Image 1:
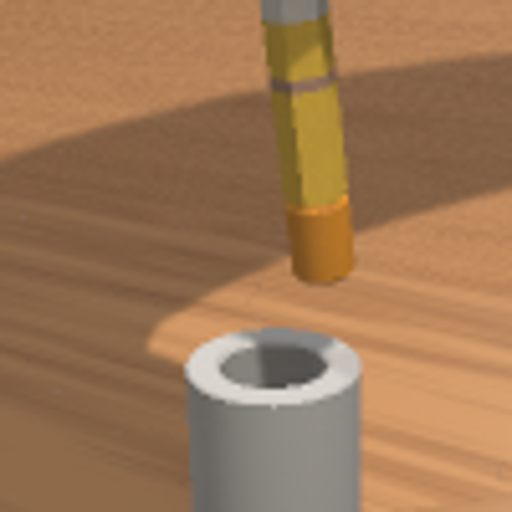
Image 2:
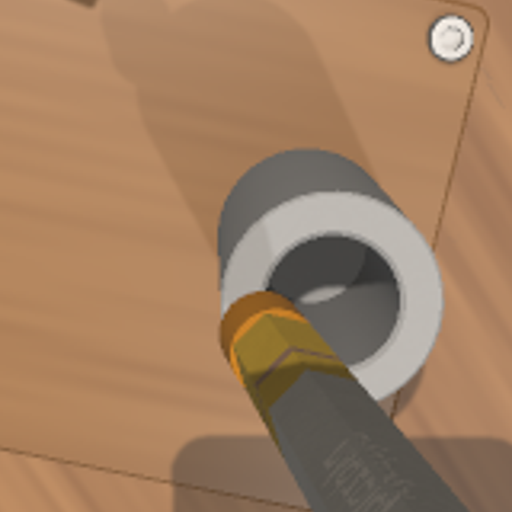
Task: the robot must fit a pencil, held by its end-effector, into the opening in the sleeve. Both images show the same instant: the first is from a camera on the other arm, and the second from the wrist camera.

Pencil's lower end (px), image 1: [324, 274]
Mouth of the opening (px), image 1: [273, 363]
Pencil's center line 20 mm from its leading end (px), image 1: [310, 149]
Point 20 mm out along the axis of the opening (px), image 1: [270, 239]
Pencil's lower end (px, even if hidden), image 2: [260, 331]
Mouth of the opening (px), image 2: [332, 303]
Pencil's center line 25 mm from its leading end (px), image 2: [295, 382]
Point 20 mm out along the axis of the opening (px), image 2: [346, 338]
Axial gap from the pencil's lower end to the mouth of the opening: 12.7 mm
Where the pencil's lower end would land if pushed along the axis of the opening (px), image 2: [257, 310]
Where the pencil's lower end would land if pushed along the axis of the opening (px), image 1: [324, 350]
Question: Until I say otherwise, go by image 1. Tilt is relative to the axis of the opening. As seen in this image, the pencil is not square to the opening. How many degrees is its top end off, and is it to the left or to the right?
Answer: 5 degrees, to the left
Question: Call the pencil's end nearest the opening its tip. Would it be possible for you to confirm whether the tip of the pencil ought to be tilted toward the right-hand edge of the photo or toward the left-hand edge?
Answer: It ought to be tilted toward the left-hand edge.
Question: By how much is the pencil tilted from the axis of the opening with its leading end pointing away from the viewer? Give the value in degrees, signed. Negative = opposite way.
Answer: 3
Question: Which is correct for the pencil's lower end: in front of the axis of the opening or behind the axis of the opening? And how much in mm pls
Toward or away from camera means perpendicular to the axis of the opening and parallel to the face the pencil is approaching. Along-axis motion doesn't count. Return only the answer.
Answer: 4.3 mm behind
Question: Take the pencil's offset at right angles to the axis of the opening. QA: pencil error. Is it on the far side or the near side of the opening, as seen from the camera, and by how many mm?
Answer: Far side, 4.3 mm
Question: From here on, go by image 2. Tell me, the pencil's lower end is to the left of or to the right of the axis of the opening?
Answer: Left
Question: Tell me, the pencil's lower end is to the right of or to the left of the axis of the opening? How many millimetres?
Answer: 9.0 mm left
